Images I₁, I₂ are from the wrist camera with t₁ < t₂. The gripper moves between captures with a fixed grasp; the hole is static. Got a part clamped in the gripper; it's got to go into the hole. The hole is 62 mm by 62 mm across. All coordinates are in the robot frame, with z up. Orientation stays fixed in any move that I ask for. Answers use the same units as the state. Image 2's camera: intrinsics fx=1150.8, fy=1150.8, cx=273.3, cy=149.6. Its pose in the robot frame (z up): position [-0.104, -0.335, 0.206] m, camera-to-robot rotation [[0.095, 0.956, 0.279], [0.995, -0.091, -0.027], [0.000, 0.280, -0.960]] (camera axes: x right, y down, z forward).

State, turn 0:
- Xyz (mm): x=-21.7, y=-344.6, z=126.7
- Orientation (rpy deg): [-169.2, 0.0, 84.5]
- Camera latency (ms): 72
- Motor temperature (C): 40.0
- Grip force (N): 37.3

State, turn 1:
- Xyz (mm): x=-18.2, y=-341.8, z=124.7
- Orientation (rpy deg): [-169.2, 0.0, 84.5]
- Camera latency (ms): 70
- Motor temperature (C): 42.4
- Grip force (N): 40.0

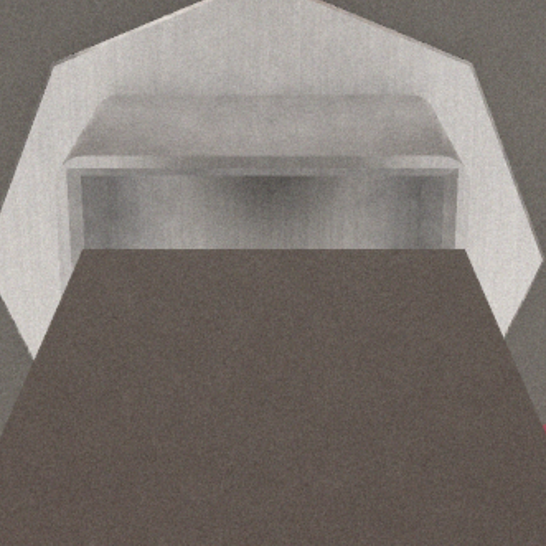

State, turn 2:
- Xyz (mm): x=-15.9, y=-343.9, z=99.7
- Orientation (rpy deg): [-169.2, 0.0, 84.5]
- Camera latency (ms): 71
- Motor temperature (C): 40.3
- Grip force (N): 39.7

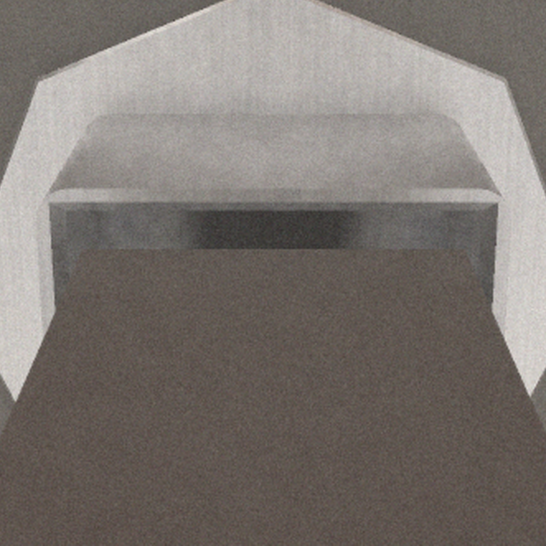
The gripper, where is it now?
x=-15.9, y=-343.9, z=99.7
